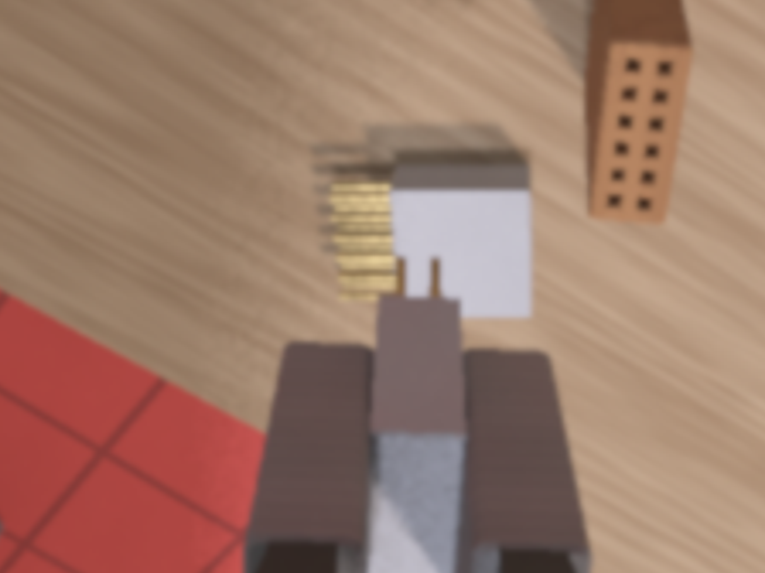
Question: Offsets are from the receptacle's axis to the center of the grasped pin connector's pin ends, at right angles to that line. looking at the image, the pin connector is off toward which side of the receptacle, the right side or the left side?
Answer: the left side
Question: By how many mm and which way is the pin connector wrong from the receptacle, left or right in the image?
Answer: 23.8 mm left
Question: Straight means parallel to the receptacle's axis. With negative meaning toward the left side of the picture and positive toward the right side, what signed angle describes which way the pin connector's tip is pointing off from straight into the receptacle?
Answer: -5°
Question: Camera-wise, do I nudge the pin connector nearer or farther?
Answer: nearer
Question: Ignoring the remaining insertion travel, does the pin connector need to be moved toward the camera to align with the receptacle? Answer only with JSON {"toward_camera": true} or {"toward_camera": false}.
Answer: {"toward_camera": true}
